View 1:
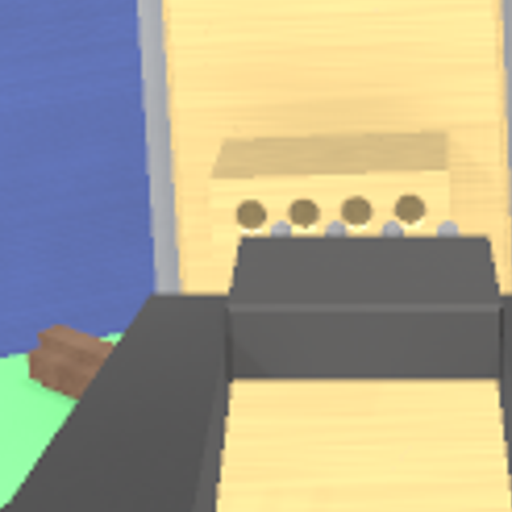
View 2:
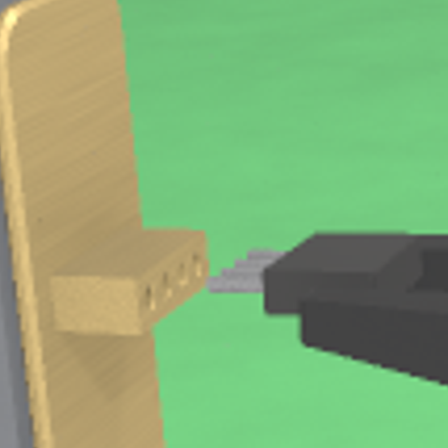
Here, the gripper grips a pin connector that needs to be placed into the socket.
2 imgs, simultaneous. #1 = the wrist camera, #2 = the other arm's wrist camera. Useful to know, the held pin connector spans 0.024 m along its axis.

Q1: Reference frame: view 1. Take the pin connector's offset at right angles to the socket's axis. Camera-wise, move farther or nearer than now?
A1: Farther

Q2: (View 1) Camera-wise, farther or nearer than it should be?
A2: Nearer

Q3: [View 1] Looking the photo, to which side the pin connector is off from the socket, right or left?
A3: Right

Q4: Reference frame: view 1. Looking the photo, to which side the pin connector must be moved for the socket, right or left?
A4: Left

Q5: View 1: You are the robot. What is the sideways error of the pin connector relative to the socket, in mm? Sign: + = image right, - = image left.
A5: +3.4 mm

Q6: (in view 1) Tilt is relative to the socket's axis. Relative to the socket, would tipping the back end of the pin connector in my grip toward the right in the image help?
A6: No

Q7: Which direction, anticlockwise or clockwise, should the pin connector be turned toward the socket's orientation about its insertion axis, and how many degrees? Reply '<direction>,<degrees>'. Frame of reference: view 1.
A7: anticlockwise,3

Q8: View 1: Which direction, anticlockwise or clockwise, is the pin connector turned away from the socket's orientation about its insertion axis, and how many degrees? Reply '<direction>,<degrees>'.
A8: clockwise,3

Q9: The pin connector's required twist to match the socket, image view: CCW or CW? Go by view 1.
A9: CCW
